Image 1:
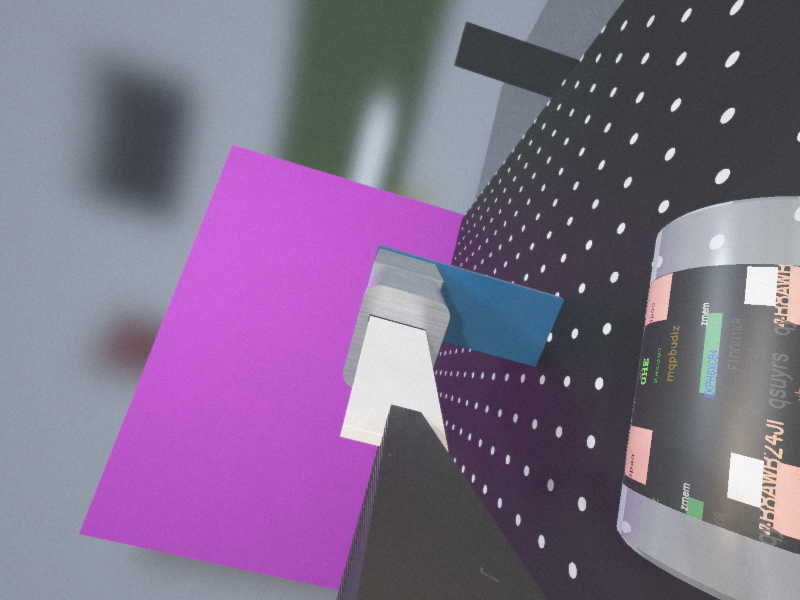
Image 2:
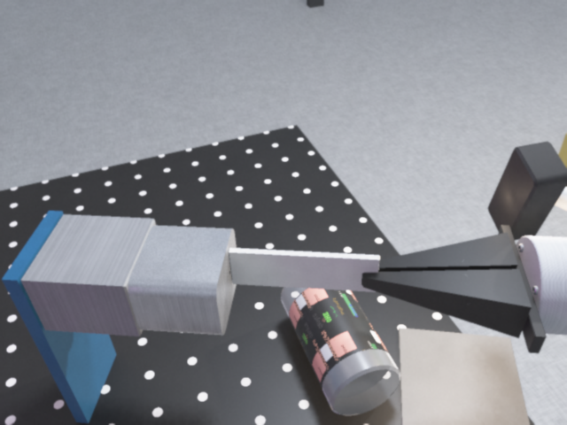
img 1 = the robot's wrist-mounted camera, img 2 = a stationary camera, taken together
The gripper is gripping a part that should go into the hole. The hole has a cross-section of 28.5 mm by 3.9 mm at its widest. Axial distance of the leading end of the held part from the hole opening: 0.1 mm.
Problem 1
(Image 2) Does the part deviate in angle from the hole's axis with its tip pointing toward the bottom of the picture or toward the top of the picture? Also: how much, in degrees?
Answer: 0 deg
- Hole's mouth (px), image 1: (397, 326)
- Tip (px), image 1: (397, 326)
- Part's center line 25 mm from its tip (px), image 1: (396, 346)
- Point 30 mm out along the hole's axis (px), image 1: (396, 350)
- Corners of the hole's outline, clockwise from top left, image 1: (370, 315), (426, 330), (423, 337), (368, 322)
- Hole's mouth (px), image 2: (231, 266)
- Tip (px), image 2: (231, 266)
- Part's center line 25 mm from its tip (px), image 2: (271, 268)
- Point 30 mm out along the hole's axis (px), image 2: (278, 268)
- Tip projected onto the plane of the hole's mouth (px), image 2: (231, 266)
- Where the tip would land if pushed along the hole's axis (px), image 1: (397, 326)

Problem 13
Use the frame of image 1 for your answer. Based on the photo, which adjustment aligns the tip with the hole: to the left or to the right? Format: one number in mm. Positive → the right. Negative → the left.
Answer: 0
